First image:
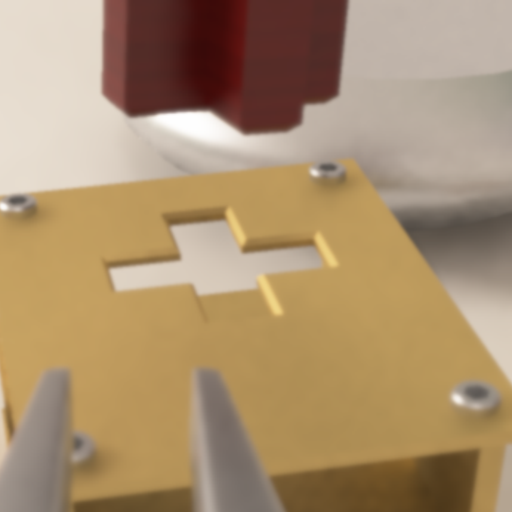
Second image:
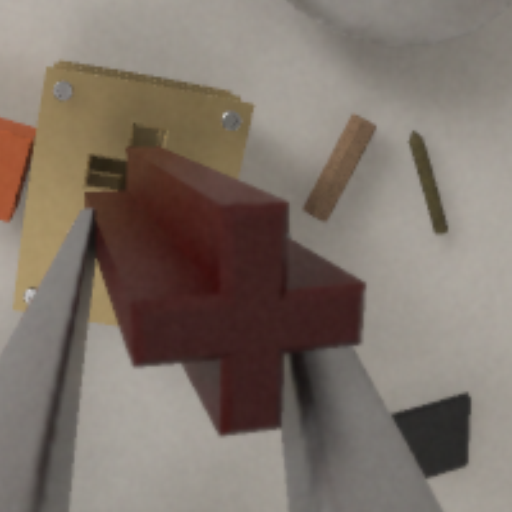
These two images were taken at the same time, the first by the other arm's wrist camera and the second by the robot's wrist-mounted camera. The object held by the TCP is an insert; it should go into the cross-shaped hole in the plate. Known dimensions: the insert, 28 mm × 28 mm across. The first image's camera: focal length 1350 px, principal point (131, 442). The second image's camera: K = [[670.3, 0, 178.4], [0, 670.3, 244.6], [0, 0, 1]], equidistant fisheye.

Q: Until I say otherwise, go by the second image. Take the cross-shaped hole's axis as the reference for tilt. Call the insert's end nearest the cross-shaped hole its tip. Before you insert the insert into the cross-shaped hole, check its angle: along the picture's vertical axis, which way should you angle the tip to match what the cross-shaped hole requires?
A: Up

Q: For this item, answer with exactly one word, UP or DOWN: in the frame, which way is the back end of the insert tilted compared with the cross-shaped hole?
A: UP

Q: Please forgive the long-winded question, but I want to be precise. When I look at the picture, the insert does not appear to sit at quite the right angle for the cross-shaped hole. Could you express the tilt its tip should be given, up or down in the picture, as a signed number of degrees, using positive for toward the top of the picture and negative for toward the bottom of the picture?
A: +6°

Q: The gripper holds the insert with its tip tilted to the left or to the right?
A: The tip is tilted to the left.

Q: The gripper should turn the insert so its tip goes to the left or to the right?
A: So the tip goes to the right.

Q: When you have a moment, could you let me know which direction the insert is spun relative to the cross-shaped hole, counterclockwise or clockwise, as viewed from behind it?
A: Counterclockwise

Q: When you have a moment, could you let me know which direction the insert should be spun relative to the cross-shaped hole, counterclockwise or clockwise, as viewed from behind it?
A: Clockwise

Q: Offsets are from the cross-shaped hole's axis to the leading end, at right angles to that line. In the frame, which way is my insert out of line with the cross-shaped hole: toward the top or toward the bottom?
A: bottom
